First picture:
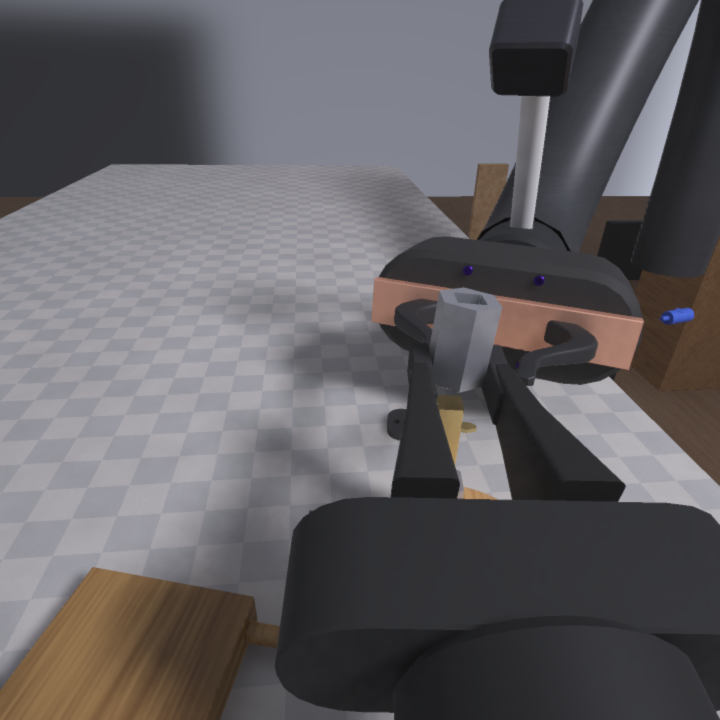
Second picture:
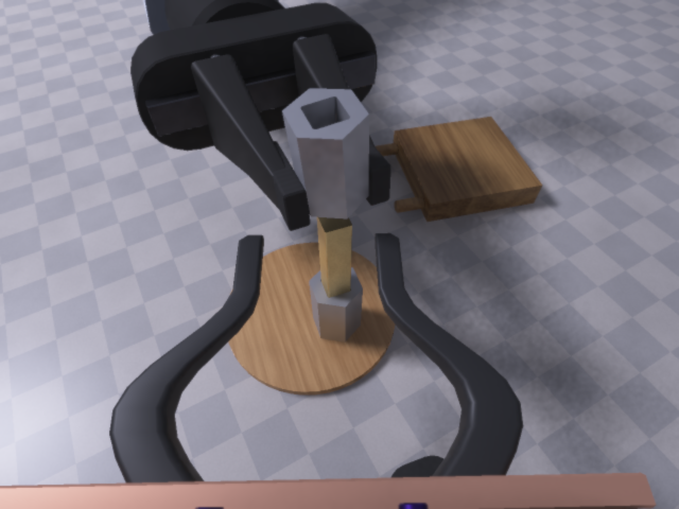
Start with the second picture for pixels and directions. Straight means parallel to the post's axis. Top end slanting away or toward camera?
toward
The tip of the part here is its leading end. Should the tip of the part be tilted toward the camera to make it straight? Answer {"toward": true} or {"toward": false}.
{"toward": true}
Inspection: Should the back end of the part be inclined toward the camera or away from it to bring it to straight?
The back end should be inclined 4° away from the camera.
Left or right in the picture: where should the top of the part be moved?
Right
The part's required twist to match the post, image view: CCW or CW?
CW
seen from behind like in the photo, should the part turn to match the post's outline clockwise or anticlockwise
clockwise
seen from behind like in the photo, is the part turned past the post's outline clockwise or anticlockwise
anticlockwise
